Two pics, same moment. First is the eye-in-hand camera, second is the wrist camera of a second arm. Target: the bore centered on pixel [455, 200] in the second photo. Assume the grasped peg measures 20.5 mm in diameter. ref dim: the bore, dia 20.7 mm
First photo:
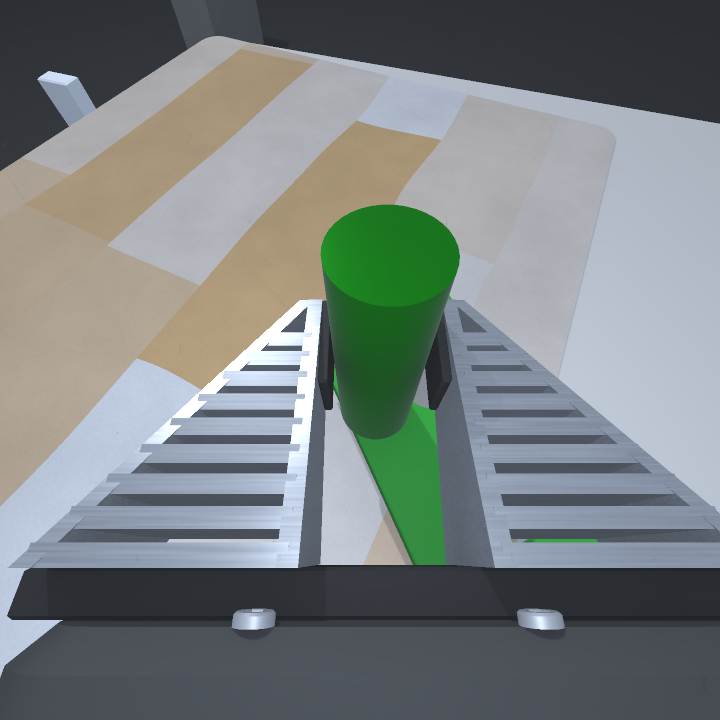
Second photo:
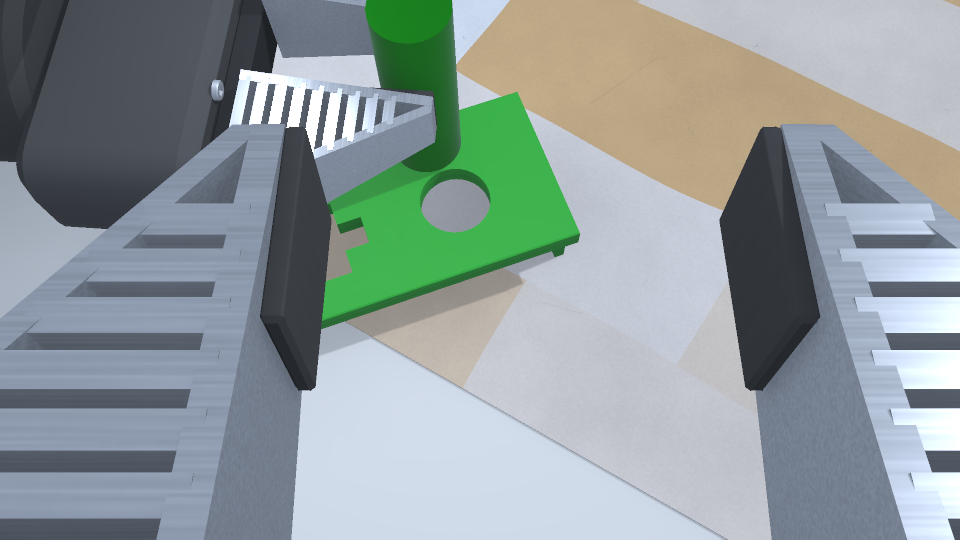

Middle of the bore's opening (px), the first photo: (431, 377)
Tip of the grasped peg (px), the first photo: (374, 405)
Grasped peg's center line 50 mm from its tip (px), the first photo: (385, 300)
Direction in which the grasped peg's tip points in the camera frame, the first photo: [0.00, 0.48, 0.88]
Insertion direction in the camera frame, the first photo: [0.00, 0.48, 0.88]
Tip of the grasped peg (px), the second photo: (426, 141)
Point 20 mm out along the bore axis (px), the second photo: (452, 167)
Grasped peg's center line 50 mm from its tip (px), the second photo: (412, 37)
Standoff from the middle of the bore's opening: 1.5 mm
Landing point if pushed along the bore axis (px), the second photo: (427, 144)
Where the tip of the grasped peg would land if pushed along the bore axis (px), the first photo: (374, 407)
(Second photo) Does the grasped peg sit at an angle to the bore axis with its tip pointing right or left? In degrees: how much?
0°
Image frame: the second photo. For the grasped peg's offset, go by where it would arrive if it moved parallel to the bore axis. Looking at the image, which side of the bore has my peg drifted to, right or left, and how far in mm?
Left, 6.4 mm
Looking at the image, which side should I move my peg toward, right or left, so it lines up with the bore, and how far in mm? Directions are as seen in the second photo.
Right, 6.4 mm
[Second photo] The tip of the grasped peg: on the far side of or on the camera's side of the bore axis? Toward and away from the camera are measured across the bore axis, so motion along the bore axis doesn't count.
Far side
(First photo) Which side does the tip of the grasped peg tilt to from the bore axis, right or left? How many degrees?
0°
